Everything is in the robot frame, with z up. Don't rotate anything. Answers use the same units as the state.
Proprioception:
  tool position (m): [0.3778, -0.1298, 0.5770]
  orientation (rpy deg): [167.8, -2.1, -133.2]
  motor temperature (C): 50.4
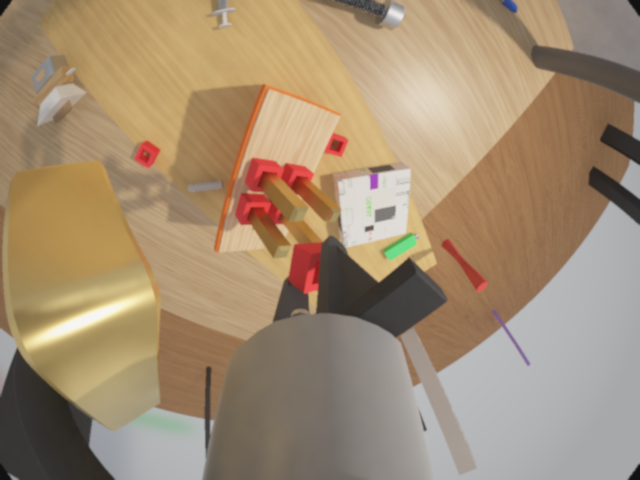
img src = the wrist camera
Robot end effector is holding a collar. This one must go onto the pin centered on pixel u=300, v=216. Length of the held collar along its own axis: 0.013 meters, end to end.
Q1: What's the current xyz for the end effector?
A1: [0.3778, -0.1298, 0.5770]
